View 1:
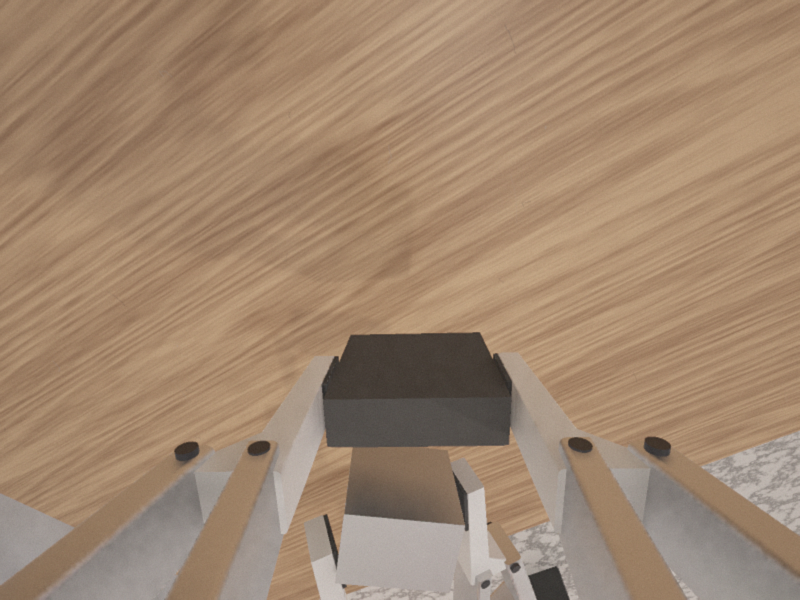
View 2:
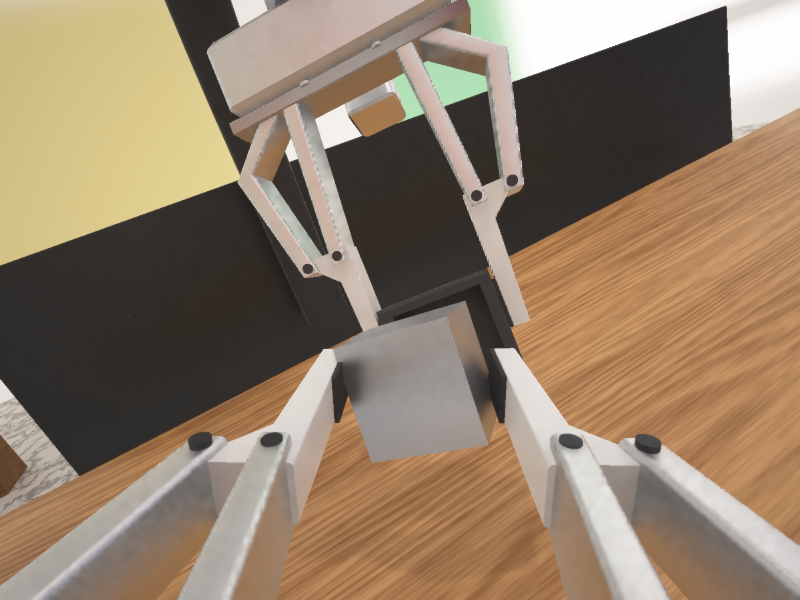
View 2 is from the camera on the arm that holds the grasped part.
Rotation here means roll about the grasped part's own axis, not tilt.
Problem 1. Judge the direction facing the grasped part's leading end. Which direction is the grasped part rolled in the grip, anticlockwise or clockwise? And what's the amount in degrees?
Clockwise, 19 deg
